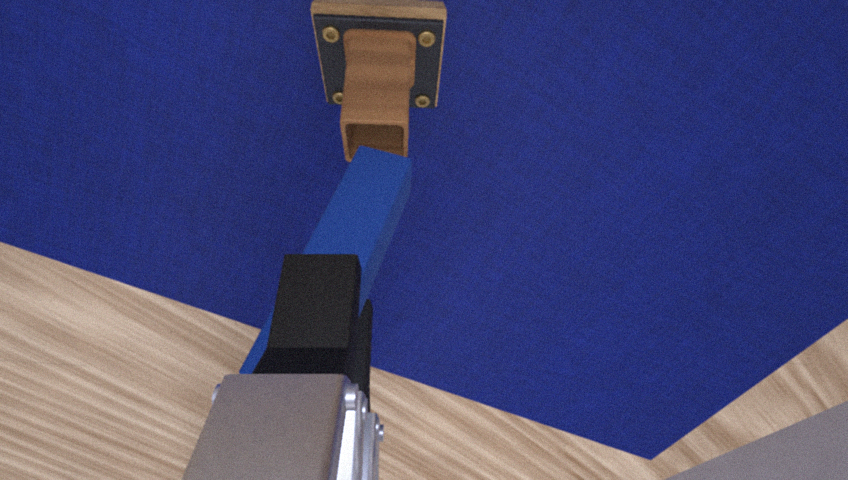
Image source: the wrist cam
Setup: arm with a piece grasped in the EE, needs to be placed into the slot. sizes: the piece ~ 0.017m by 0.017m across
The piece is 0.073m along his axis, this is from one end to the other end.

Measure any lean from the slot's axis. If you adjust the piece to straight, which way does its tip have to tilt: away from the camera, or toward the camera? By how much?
Toward the camera, 4 degrees
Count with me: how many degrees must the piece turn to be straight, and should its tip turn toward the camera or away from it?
4 degrees, toward the camera.
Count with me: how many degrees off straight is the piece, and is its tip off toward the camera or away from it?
4 degrees, away from the camera.
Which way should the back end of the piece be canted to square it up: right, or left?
It should be canted right.
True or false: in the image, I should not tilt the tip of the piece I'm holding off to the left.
False
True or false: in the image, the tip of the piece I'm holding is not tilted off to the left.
True
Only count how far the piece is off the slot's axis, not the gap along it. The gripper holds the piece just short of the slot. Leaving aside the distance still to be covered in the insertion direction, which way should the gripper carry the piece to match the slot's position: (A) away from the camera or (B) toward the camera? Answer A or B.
A
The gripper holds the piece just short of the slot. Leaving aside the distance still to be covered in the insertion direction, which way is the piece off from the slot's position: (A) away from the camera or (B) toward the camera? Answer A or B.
B
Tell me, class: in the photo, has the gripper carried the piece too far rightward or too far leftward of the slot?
It has carried it too far rightward.
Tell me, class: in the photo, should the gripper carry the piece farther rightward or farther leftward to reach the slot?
It should carry it farther leftward.
